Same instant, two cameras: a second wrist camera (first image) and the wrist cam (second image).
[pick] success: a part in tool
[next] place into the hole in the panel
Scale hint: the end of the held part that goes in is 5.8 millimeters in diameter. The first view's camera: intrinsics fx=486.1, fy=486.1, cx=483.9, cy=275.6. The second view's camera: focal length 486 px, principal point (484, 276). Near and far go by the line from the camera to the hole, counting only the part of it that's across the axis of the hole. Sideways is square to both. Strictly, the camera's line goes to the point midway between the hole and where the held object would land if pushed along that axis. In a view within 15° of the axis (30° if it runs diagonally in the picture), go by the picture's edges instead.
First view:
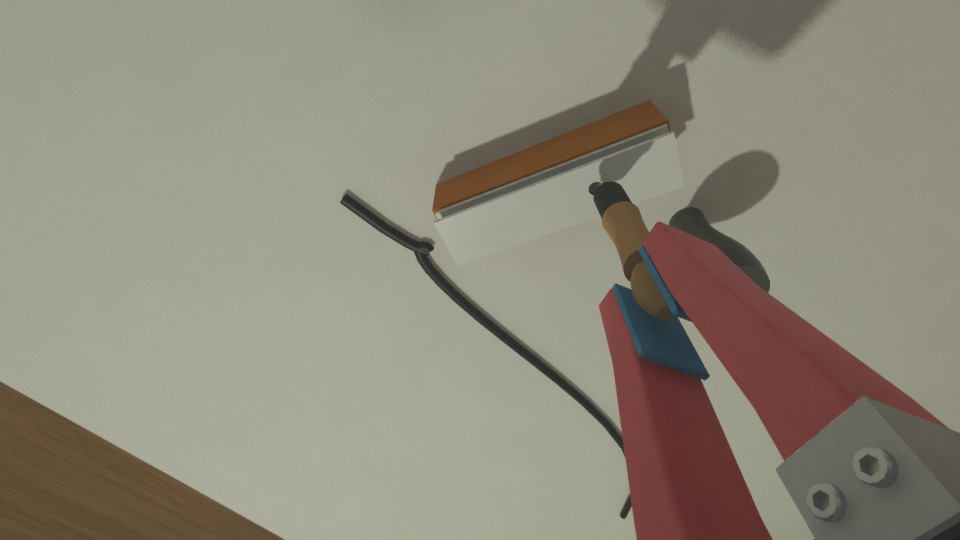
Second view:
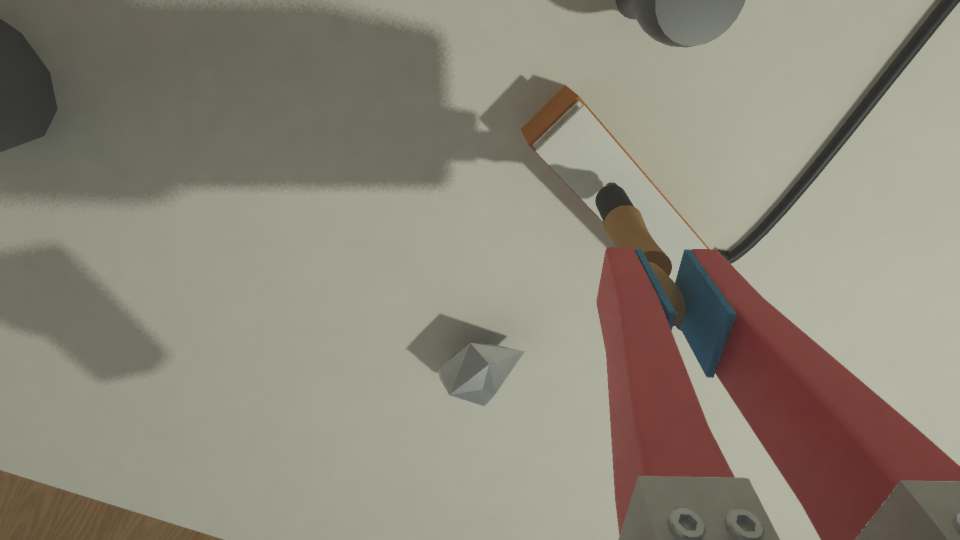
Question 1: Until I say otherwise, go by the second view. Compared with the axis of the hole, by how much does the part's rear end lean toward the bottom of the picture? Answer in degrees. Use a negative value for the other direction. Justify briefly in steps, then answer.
Tip at (606, 191)
30 mm back along its center line: (623, 222)
If it were straight, that would be at (628, 219)
The difference has a component of 2.9 px toward the bottom of the picture
At about 2.48 px/mm, that's 2.9 / 2.48 = 1.2 mm
Its rear end leans asin(1.2 / 30) = 2° that way, so its tip points toward the top of the picture
Final answer: 2
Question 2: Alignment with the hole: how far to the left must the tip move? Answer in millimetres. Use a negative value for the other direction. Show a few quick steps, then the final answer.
Tip at (606, 191), hole at (610, 189)
Gap along the axis ≈ 5.3 mm
Pushed straight in, it lands at (603, 187)
Its miss has a component of 7.8 px to the left
Scale that way ≈ 2.25 px/mm
Offset = 7.8 / 2.25 = 3.5 mm
Final answer: -3.5
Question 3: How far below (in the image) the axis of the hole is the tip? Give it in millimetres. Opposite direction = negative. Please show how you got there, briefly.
Tip at (606, 191), hole at (610, 189)
Gap along the axis ≈ 5.3 mm
Pushed straight in, it lands at (603, 187)
Its miss has a component of 2.3 px toward the top of the picture
Scale that way ≈ 2.2 px/mm
Offset = 2.3 / 2.2 = 1.0 mm
Final answer: -1.0
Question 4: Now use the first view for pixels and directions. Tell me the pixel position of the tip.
(604, 188)
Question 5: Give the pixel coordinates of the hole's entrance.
(595, 188)
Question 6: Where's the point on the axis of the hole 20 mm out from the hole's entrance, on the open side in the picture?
(605, 210)
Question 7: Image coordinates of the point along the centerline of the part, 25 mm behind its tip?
(617, 213)
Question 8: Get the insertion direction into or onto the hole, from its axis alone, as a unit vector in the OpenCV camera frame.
[-0.01, -0.59, 0.80]
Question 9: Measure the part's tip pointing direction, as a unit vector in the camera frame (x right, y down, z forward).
[0.00, -0.54, 0.84]
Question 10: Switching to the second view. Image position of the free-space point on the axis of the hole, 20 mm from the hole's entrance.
(624, 206)
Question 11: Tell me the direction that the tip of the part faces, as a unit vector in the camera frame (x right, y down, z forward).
[0.00, -0.54, 0.84]
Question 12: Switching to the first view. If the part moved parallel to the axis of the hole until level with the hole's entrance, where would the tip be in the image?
(602, 182)
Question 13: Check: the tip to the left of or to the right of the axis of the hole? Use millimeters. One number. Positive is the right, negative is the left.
3.4
